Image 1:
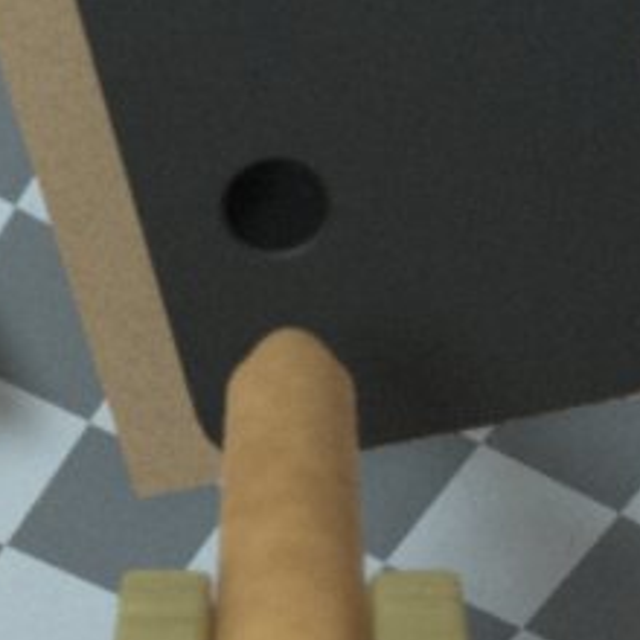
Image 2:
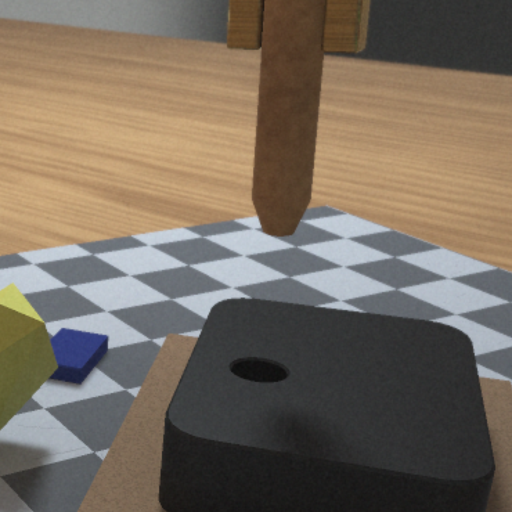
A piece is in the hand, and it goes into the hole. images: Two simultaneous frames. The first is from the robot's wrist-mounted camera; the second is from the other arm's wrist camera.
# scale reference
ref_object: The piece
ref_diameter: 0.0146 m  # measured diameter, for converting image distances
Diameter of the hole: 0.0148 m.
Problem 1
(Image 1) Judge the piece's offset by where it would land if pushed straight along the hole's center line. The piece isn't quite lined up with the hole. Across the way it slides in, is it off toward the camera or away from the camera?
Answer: toward

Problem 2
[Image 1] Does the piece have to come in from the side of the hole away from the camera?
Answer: No

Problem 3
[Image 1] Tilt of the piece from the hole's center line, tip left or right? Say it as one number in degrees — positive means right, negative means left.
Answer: +2.5

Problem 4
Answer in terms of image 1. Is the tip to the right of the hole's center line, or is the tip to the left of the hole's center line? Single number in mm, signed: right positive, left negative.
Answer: +0.4

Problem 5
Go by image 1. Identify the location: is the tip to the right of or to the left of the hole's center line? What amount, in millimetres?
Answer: Right, 0.4 mm

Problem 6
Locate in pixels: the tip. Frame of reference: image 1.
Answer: [290, 356]

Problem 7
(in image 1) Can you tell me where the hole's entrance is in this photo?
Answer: [275, 208]

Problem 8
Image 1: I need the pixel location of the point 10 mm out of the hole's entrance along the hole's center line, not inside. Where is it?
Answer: [278, 243]

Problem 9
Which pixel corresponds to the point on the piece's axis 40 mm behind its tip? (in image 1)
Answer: [290, 582]

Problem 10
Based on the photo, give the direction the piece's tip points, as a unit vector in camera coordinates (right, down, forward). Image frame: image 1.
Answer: [0.00, -0.42, 0.91]

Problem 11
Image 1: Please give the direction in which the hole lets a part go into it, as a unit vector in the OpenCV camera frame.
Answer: [-0.04, -0.42, 0.91]

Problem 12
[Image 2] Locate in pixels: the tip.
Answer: [278, 232]

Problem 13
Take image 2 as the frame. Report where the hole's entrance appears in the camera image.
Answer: [259, 369]

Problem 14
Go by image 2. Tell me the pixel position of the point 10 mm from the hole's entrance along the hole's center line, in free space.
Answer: [263, 335]

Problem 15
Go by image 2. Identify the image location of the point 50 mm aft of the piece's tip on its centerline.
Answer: [294, 29]

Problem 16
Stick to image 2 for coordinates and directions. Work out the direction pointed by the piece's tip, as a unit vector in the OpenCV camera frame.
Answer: [0.03, 0.93, 0.38]

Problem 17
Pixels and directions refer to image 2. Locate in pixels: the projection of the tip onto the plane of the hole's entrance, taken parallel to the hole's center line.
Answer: [261, 368]

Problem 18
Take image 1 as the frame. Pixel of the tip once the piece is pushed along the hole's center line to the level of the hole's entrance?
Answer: [278, 204]

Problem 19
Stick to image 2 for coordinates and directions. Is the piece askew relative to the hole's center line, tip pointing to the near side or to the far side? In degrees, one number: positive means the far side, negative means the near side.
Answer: -0.9
